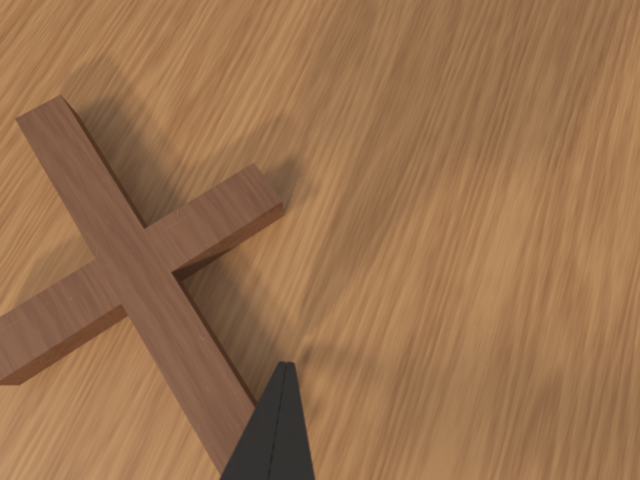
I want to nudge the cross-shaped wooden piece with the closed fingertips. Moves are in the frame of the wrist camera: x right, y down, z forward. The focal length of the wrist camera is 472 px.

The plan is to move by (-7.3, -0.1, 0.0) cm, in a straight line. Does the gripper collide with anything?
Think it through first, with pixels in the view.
Path of the gripper's tip: (286, 367) to (67, 362)
Height above the table: 0.8 cm to 0.8 cm
After 0.7 cm, a finger hits the cross-shaped wooden piece at (246, 395).
Answer: Yes.
